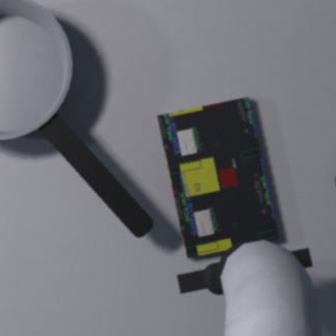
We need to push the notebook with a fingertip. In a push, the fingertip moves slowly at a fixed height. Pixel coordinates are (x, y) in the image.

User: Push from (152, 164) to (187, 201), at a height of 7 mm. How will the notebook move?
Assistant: It slides, and turns counterclockwise by about 10° (seen from above).
